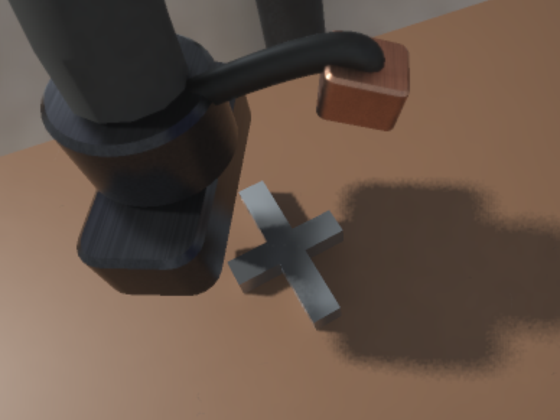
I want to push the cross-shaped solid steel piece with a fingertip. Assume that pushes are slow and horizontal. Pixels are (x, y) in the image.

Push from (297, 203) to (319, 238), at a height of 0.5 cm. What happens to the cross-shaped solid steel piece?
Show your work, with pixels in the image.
In the image, it goes mostly down.
The center of mass is at (287, 251).
The push's line passes right of the center of mass.
Pushing down, right of the center of mass, turns it clockwise.
Answer: It slides, and turns clockwise by about 20° (seen from above).
